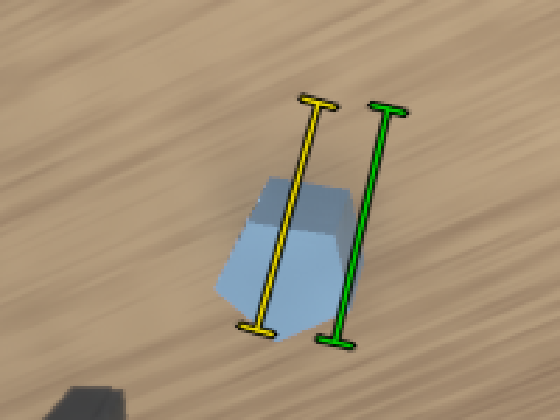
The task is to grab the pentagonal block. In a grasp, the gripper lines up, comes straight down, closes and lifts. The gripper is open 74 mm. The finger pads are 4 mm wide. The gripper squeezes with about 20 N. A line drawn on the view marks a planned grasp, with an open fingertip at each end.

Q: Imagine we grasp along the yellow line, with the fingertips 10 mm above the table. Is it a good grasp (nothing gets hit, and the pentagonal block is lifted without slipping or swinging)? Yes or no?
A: Yes
